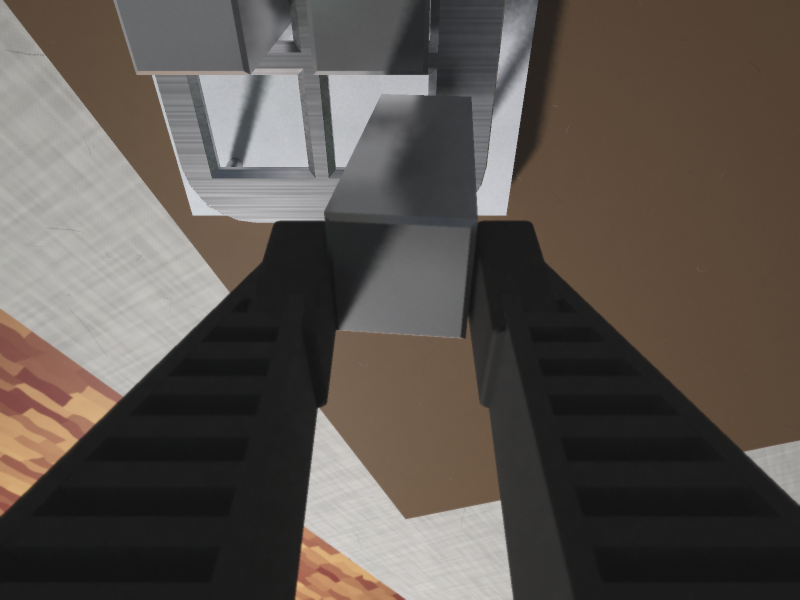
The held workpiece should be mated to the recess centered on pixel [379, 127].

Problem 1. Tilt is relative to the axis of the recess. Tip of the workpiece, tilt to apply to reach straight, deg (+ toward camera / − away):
3°
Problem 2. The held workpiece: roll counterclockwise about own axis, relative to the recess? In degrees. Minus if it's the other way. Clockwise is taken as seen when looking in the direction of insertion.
0
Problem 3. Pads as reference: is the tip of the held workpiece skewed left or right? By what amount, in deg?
Right, 6°
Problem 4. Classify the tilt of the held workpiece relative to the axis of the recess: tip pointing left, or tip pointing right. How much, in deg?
Right, 6°
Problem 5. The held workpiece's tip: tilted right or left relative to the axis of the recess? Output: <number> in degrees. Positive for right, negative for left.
6
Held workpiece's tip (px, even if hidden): (424, 138)
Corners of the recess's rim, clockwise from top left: (326, 76), (429, 76), (425, 172), (335, 172)
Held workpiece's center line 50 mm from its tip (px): (408, 229)
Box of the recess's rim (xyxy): [326, 76, 429, 172]
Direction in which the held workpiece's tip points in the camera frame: [0.10, -0.59, 0.80]
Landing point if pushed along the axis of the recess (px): (423, 125)
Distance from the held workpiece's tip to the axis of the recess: 12 mm
